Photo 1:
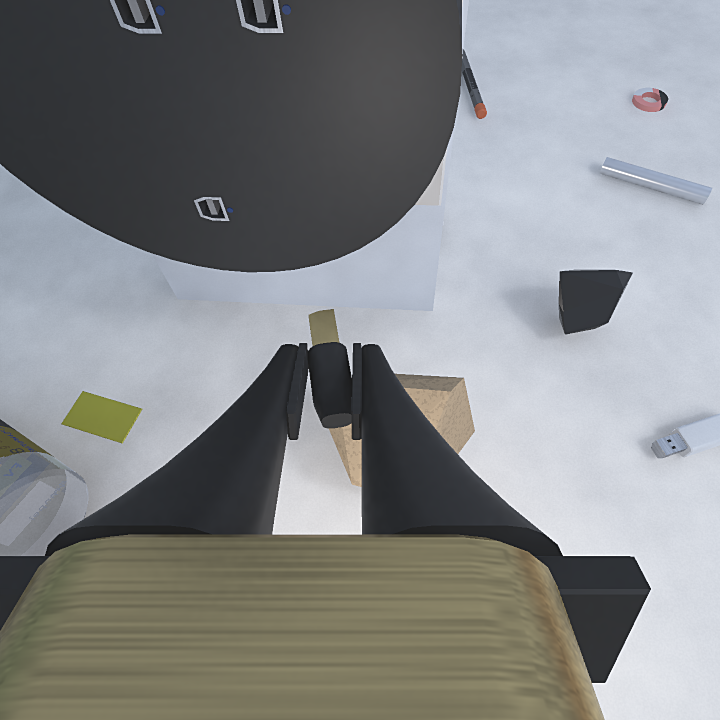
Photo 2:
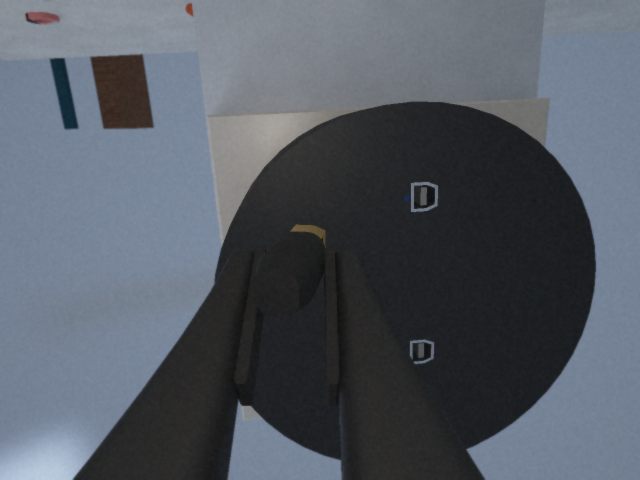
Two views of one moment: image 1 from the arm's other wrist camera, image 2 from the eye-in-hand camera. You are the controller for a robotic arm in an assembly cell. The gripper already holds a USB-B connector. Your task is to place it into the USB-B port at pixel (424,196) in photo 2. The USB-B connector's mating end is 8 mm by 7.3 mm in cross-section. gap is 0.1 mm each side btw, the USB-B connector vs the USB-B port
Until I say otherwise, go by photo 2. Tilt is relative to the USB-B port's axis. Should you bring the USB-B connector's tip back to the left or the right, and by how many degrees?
The left, 15°

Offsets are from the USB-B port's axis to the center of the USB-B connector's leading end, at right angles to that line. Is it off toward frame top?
No

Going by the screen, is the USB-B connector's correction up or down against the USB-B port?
The correction is up on the screen.

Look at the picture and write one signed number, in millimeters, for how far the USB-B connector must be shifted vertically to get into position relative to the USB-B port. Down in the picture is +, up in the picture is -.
-3 mm

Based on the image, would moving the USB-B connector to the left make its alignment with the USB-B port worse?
Yes

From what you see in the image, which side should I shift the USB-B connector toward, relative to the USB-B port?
The right

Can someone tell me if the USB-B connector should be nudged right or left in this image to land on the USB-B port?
It should be nudged right.
